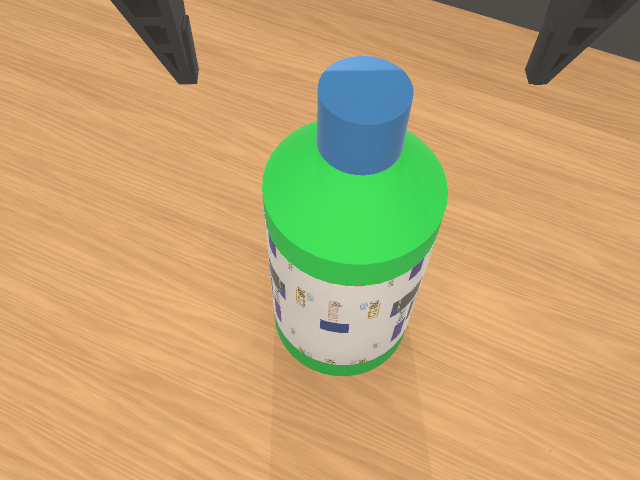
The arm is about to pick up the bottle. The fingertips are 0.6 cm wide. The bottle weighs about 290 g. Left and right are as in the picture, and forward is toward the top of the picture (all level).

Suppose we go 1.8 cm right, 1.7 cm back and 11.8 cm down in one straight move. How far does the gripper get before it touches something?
About 7.2 cm
